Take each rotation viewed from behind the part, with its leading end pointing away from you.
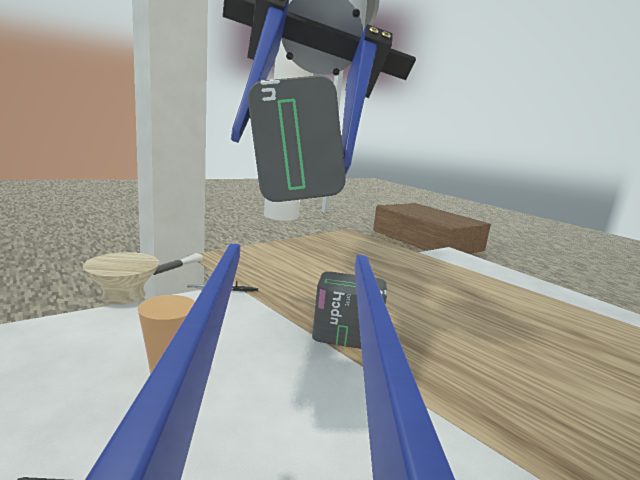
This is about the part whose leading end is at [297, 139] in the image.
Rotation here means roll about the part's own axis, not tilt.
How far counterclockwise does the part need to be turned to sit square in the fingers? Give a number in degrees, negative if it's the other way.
+23
